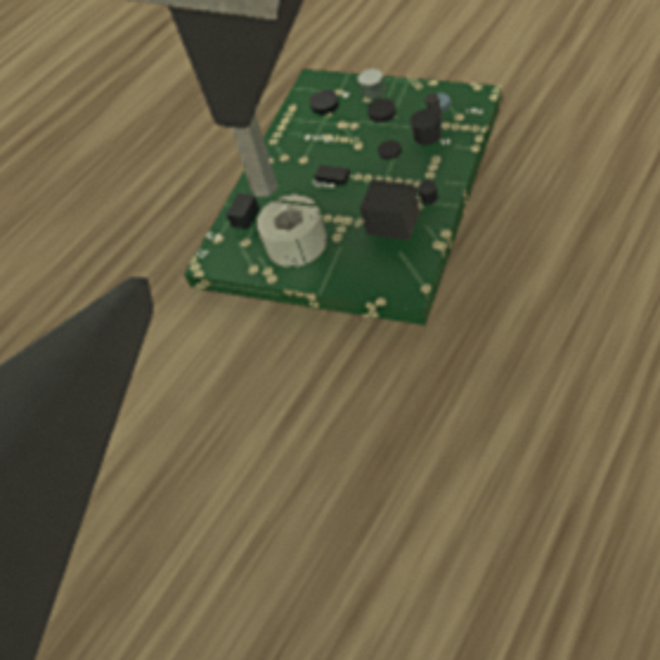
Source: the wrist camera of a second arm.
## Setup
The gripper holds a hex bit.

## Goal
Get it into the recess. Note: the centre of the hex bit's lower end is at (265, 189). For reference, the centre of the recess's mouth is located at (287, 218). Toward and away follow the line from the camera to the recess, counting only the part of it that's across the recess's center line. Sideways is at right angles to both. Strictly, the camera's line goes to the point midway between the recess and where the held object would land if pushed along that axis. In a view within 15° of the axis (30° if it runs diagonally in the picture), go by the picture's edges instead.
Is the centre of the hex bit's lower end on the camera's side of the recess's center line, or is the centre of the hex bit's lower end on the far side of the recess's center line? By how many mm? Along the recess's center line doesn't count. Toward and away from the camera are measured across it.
far side, 9.6 mm

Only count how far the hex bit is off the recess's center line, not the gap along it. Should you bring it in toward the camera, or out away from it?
In toward the camera

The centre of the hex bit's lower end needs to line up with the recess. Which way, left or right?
right

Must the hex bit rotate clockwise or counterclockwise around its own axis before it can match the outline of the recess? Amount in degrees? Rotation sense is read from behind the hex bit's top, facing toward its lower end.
Unclear from this view: somewhere between 27 degrees clockwise and 1 degree counterclockwise. A closer look or another angle would help.

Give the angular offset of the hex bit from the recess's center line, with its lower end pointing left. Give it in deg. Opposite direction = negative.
3
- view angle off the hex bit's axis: 53 degrees
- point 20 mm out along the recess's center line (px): (263, 151)
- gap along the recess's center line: 1.3 mm
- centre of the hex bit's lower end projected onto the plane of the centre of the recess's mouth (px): (266, 193)
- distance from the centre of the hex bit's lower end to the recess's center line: 9.9 mm
